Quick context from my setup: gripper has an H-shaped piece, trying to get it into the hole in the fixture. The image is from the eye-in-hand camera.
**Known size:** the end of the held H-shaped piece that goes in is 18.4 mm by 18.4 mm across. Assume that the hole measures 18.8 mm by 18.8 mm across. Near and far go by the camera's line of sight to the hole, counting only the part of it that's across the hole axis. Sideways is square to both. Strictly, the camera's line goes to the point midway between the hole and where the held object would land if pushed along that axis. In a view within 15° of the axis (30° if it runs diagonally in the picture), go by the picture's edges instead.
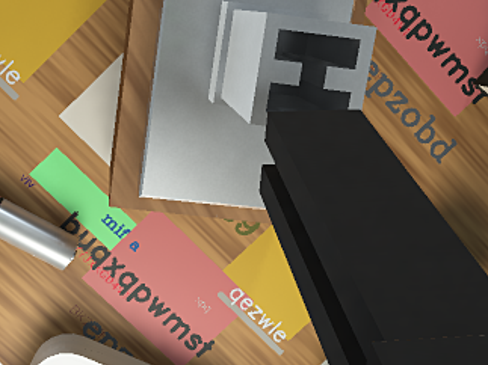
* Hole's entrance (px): [313, 76]
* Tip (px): [308, 151]
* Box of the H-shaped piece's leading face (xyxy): [260, 109, 358, 191]
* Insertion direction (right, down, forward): [-0.07, -0.20, 0.98]
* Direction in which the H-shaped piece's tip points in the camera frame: [-0.10, -0.49, 0.87]
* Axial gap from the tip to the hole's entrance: 20.0 mm
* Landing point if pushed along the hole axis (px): [284, 132]
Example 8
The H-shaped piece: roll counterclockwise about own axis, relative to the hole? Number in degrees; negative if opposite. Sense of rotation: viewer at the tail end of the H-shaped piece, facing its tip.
8
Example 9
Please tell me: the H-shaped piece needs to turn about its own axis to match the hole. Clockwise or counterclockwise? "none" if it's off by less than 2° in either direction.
Clockwise
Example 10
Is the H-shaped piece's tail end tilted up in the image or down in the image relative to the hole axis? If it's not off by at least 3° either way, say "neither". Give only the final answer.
Down
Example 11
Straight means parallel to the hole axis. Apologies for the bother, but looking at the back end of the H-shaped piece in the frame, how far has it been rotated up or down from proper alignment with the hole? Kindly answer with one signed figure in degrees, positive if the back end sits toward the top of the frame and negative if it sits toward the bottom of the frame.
-14°
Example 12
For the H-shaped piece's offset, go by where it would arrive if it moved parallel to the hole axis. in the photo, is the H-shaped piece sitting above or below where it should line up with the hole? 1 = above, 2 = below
2
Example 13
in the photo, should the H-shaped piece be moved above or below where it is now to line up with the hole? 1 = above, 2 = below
1
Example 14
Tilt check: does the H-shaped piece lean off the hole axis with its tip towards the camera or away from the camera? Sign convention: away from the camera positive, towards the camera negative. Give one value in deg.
-11
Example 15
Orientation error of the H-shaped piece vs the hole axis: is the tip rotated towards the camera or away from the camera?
Towards
